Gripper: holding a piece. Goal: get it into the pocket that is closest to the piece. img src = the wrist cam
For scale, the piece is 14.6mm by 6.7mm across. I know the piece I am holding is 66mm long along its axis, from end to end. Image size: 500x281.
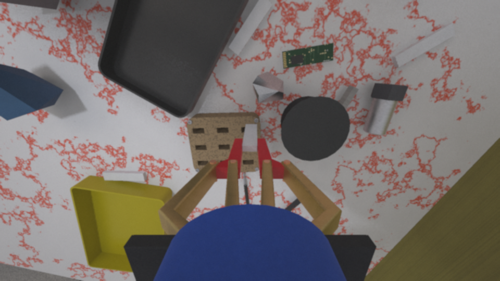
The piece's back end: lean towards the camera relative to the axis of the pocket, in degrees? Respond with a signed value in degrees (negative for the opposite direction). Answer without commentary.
-1
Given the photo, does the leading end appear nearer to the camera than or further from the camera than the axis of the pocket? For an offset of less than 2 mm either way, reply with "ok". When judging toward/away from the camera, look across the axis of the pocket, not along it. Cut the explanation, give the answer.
Nearer
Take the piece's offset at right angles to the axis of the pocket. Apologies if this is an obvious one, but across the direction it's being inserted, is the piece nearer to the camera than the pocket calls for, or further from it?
nearer
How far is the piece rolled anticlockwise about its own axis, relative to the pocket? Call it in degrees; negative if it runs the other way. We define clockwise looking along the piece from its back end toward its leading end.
-2
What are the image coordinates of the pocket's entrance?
(247, 129)
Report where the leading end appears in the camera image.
(251, 126)
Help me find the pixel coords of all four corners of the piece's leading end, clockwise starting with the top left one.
(245, 124), (257, 124), (256, 128), (245, 128)
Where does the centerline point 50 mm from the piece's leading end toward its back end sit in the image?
(250, 142)
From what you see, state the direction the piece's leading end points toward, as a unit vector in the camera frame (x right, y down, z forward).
[0.03, -0.40, 0.92]
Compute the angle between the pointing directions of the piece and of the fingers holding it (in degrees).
3 deg
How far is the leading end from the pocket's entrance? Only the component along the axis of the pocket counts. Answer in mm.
Hard to tell at this size: roughly 0 to 21 mm. A closer look would settle it.
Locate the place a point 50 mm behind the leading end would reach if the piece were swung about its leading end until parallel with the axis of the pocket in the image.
(251, 141)
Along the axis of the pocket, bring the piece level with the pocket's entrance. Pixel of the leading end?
(251, 126)
